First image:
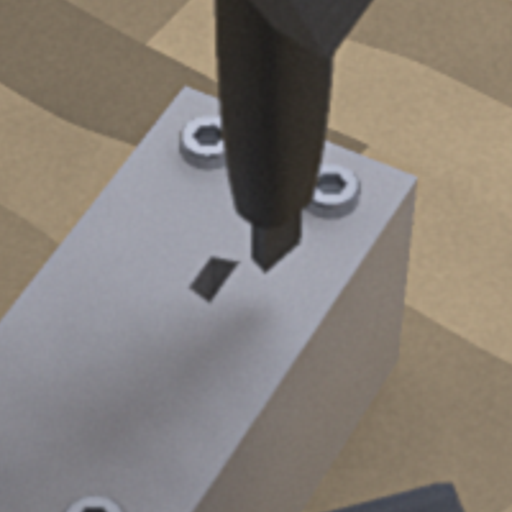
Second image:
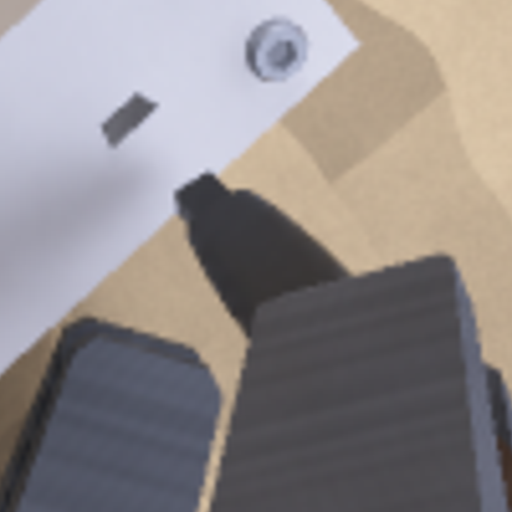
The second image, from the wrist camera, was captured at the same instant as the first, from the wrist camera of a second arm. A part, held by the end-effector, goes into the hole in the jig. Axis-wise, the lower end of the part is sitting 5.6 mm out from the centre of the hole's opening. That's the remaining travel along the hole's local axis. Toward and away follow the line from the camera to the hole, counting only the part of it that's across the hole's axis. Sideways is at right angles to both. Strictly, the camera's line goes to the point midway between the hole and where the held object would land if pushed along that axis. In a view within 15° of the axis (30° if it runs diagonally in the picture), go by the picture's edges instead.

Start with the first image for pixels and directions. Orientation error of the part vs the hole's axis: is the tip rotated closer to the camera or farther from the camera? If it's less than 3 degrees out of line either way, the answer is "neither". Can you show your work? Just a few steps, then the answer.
If it were straight, the part would be seen about 41° from end-on
It's seen about 42° from end-on
Its tail end leans 42 - 41 = 1° farther from the camera, so its tip points closer to the camera
Answer: neither
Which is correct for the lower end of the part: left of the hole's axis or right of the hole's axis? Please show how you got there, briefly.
Tip at [274, 253], hole at [212, 277]
Gap along the axis ≈ 5.6 mm
Pushed straight in, it lands at [273, 299]
Its miss has a component of 61.1 px right
Scale that way ≈ 12.28 px/mm
Offset = 61.1 / 12.28 = 5.0 mm
Answer: Right
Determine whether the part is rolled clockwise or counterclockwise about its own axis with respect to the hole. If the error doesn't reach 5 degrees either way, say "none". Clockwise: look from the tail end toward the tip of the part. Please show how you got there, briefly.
Across its tip, its midline runs from [265, 247] to [283, 259]
Matched to the hole, that would run from [263, 249] to [284, 257]
So it's rolled about 13° clockwise
Answer: Clockwise
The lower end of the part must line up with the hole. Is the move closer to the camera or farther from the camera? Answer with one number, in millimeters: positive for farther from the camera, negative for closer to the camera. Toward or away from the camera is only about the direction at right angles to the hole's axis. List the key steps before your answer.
The first image: tip at [274, 253], hole at [212, 277]
The second image: tip at [195, 189], hole at [127, 118]
Let g be the gap along the axis, d the offset away from the first image's camera, and s the offset to the right in the first image
s ≈ 5.0 mm
In the first image it looks 1.7 mm out along the axis: 0.65 g + 0.76 d - 0.02 s = 1.7
In the second image it looks 7.7 mm out along the axis: 0.54 g - 0.44 d + 0.72 s = 7.7
Solving: g = 5.6 mm, d = -2.4 mm
Answer: 2.4
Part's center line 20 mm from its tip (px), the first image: [275, 56]
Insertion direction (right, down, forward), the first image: [0.01, 0.51, 0.86]
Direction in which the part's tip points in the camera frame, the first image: [0.01, 0.52, 0.86]
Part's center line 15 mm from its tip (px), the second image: [273, 277]
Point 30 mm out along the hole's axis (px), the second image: [282, 300]
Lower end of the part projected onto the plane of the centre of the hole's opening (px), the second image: [169, 158]
